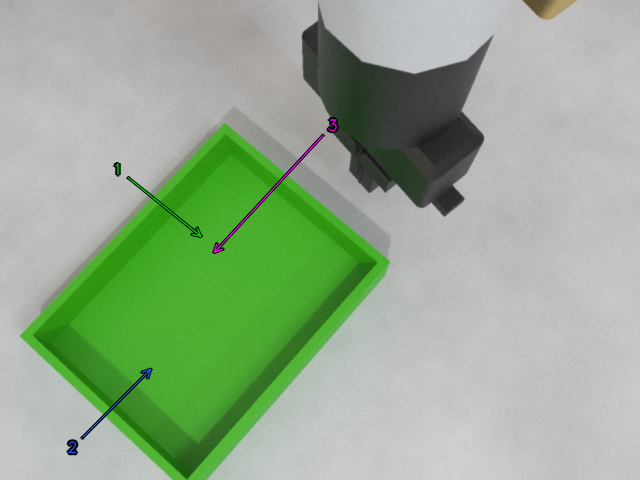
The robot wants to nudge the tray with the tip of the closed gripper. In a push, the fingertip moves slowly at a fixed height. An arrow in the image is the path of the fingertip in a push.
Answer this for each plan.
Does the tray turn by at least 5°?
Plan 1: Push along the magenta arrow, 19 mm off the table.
Yes
